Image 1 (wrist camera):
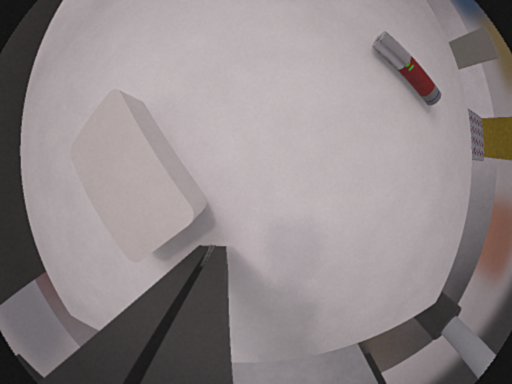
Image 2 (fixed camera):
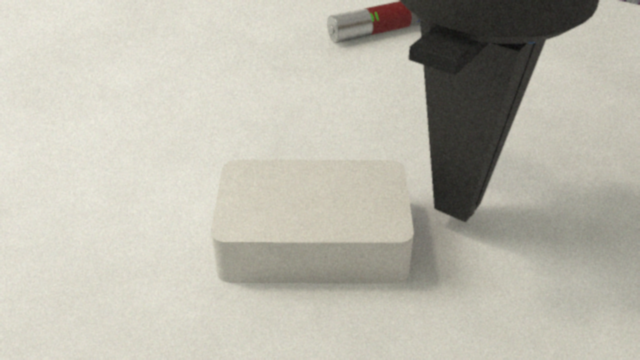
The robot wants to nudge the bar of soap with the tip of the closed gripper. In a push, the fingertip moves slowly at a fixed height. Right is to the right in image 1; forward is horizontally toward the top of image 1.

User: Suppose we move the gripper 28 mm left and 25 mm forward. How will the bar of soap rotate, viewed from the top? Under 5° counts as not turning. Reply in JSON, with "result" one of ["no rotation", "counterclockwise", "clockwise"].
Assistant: {"result": "no rotation"}
